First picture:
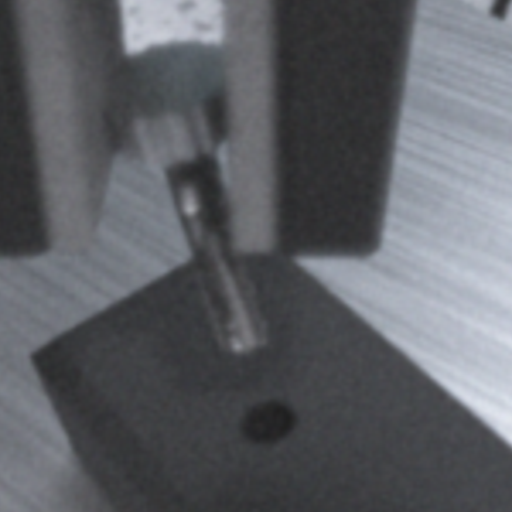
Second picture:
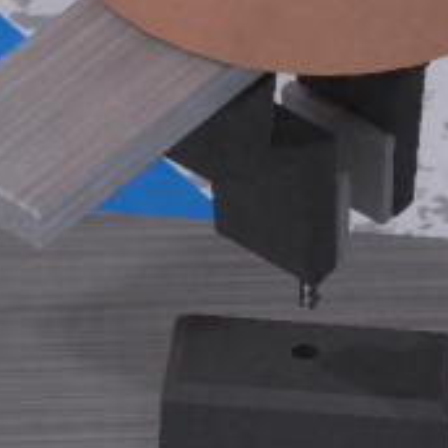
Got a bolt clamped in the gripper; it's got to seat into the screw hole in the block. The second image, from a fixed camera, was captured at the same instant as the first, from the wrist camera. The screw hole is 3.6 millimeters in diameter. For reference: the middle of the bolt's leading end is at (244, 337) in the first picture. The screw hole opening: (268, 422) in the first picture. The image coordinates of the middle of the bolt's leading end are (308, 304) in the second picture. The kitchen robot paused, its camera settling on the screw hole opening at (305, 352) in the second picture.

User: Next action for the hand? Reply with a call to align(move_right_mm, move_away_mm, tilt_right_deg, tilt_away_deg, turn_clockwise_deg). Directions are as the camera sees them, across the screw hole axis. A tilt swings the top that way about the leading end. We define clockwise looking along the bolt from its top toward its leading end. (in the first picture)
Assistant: align(-0.1, -0.2, 0, 0, 0)
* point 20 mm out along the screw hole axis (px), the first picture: (193, 175)
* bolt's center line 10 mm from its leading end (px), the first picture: (204, 208)
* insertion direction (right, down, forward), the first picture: [0.18, 0.72, 0.67]
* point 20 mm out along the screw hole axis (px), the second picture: (311, 220)
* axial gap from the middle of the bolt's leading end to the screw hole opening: 7 mm
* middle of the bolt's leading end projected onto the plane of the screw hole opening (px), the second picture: (306, 352)
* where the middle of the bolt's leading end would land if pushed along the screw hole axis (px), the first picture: (268, 419)
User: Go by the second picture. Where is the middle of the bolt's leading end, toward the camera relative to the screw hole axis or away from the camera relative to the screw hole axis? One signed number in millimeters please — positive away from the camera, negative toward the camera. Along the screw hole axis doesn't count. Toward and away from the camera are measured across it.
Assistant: 0
